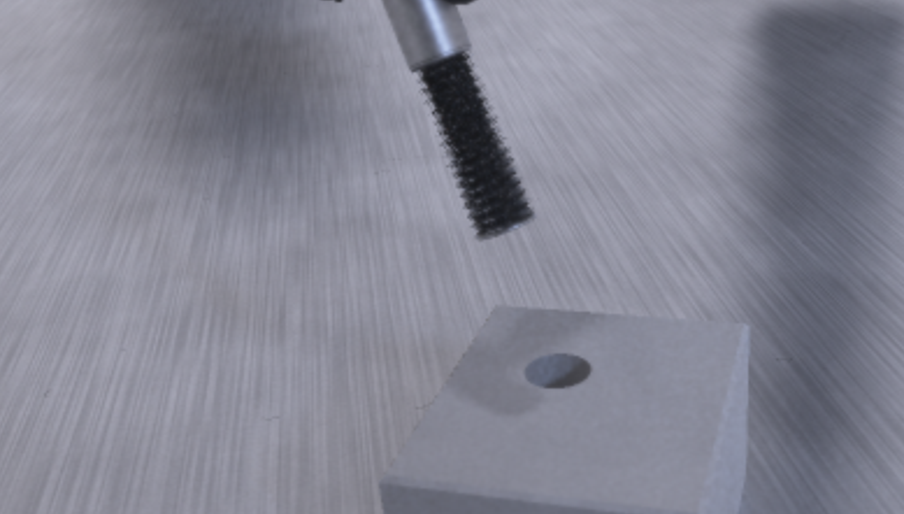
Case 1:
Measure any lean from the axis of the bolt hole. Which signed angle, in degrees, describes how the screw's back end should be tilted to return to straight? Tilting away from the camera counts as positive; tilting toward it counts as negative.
-15°
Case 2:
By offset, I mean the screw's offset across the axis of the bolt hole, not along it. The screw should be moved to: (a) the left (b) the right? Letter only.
b
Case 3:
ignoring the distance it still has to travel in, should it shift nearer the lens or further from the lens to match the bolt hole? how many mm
further from the lens, 9.3 mm
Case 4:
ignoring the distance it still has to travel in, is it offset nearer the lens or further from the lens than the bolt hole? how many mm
nearer the lens, 9.3 mm
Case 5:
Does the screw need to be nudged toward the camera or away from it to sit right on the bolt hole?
Away from it
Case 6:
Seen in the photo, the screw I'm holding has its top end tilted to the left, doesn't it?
Yes
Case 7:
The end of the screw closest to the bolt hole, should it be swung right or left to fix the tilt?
It should be swung left.
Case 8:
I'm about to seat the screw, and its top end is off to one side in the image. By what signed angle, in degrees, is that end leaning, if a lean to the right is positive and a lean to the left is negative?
-16°
